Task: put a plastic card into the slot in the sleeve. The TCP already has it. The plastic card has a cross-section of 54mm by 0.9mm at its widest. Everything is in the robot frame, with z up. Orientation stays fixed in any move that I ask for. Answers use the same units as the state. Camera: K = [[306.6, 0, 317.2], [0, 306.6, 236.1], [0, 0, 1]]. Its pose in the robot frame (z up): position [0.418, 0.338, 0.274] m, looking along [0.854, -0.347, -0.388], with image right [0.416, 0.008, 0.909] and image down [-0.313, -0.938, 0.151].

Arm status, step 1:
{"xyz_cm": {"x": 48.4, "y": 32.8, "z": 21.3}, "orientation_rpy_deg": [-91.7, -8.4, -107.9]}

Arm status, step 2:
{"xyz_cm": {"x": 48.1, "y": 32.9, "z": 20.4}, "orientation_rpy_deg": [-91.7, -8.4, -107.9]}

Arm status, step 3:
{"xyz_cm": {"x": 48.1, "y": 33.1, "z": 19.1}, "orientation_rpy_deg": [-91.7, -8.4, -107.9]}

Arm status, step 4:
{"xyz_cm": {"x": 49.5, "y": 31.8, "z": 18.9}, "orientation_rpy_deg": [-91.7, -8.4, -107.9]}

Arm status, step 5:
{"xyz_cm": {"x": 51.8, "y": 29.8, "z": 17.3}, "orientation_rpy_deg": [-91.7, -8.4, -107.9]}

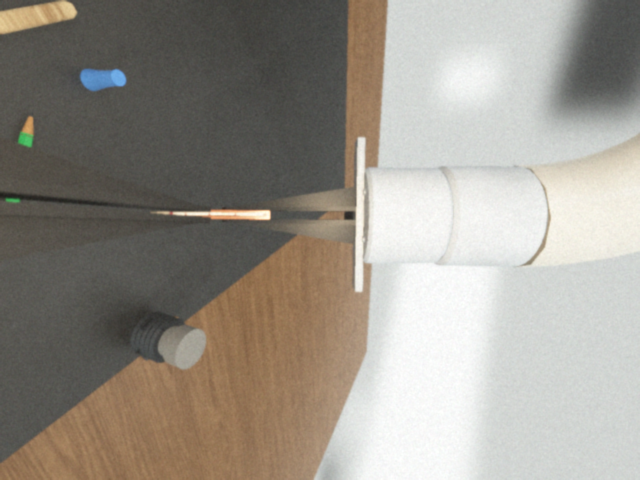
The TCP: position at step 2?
{"x": 48.1, "y": 32.9, "z": 20.4}
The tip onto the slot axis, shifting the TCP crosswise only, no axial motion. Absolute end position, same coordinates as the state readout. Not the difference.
{"x": 51.8, "y": 29.8, "z": 17.3}
